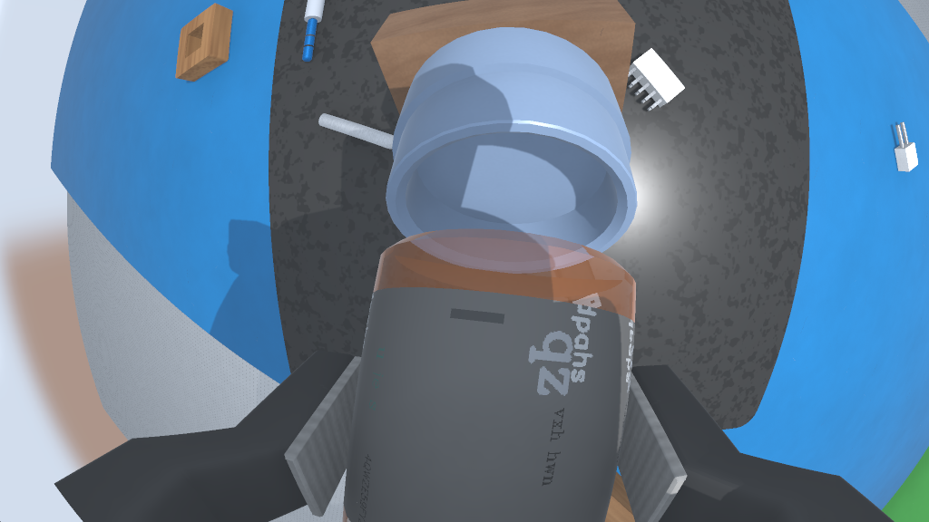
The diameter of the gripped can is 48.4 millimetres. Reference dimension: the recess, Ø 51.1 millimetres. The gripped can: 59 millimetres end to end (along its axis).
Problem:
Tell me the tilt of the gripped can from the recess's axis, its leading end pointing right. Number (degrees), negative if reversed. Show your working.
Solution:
Leading end at [507, 273]
30 mm back along its center line: [487, 429]
If it were straight, that would be at [499, 434]
The difference has a component of 13.2 px left
At about 5.7 px/mm, that's 13.2 / 5.7 = 2.3 mm
Its tail end leans asin(2.3 / 30) = 4° that way, so its leading end points right
Answer: 4
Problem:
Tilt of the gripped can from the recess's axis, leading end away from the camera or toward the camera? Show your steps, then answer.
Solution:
If it were straight, the gripped can would be seen about 65° from end-on
It's seen about 76° from end-on
Its tail end leans 76 - 65 = 11° away from the camera, so its leading end points toward the camera
Answer: Toward
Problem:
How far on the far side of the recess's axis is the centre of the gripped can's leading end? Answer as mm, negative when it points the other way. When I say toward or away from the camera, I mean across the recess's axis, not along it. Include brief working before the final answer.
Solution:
Leading end at [507, 273], recess at [511, 220]
Gap along the axis ≈ 17.5 mm
Pushed straight in, it lands at [509, 200]
Its miss has a component of 19.4 px toward the camera
Scale that way ≈ 2.56 px/mm
Offset = 19.4 / 2.56 = 7.6 mm
Answer: -7.6
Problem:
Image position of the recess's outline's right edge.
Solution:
[615, 223]
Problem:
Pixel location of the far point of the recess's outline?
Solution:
[509, 267]
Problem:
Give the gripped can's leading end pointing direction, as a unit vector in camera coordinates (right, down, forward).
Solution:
[0.14, -0.95, 0.27]
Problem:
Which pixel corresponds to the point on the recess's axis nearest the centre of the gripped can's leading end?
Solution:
[509, 288]
